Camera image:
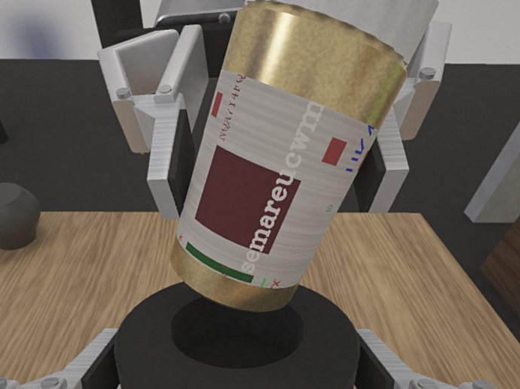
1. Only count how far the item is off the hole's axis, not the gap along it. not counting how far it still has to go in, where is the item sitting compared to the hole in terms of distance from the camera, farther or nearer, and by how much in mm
farther, 4 mm
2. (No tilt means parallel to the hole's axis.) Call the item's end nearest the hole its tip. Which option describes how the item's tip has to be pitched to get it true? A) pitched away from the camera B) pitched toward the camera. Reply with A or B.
B
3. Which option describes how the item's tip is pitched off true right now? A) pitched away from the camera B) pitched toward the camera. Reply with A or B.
A
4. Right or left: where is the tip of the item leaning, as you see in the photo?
left
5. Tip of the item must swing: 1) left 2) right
2
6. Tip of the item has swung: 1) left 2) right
1
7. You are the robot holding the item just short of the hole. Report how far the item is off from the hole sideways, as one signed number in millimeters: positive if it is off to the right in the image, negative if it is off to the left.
-2 mm
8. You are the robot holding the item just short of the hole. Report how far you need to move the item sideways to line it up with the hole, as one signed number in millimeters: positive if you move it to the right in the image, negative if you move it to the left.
+2 mm
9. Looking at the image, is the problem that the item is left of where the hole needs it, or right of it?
It's left of it.
